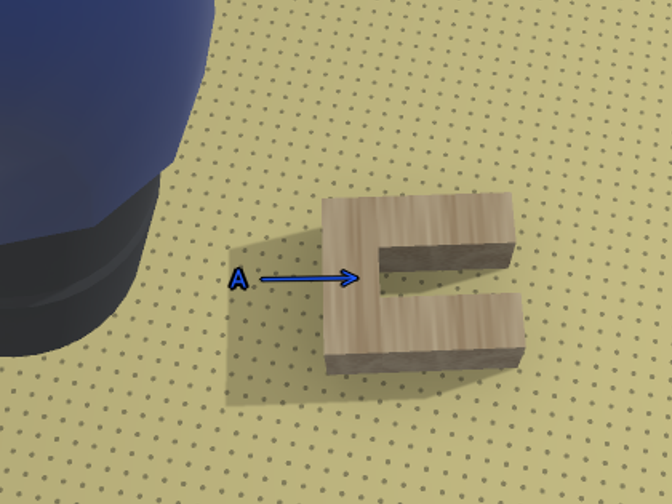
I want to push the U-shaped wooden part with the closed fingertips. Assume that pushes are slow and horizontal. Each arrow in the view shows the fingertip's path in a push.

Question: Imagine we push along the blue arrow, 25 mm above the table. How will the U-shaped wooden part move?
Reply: It slides along with almost no turn.
